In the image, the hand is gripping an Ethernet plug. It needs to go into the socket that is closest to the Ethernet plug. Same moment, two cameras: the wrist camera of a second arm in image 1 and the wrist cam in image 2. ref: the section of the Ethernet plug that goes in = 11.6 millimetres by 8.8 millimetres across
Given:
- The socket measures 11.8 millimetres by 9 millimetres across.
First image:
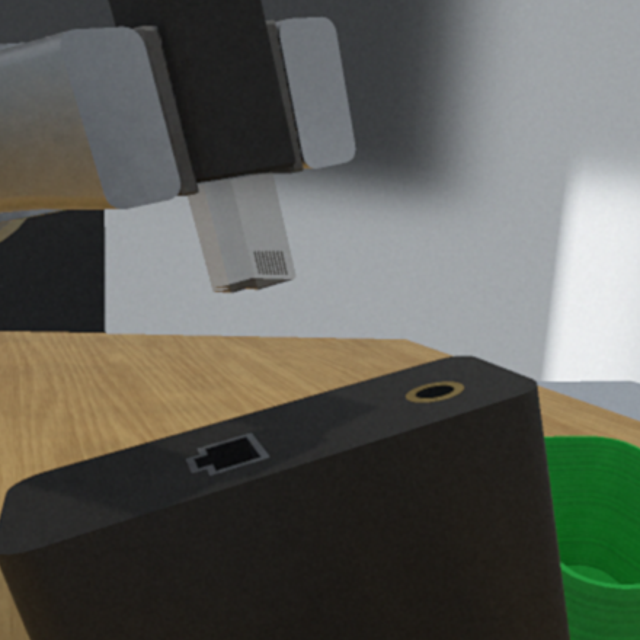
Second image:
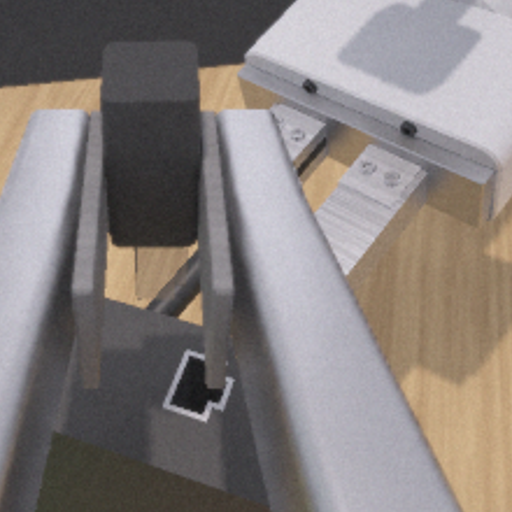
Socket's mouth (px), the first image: (232, 453)
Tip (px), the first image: (255, 283)
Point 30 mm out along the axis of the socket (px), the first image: (178, 262)
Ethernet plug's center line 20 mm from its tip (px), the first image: (219, 139)
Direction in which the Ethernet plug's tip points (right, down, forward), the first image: [0.15, 0.92, 0.35]
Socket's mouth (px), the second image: (196, 384)
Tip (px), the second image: (155, 275)
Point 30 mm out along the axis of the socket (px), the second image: (197, 287)
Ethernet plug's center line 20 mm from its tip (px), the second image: (153, 194)
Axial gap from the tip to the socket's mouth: 25.2 mm
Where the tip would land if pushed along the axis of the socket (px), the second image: (159, 355)
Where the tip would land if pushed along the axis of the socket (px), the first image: (294, 442)

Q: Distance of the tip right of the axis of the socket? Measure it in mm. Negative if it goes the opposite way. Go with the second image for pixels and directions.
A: -7.3

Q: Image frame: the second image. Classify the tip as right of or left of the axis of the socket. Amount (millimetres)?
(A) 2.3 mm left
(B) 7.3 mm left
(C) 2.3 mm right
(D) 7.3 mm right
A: B

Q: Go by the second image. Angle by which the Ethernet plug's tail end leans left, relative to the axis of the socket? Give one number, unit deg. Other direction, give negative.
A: -1

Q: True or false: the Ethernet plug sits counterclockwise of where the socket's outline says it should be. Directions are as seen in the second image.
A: True.

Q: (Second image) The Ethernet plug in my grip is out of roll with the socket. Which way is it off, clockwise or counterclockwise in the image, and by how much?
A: Counterclockwise, by 21°.

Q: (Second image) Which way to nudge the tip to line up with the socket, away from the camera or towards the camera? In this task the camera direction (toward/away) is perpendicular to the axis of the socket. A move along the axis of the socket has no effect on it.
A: Towards

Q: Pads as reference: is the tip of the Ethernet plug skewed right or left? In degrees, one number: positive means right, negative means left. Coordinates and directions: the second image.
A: 1

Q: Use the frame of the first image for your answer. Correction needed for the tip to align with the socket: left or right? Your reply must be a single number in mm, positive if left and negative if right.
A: 9.6

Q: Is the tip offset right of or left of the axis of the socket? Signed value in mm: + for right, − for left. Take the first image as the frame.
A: 9.6
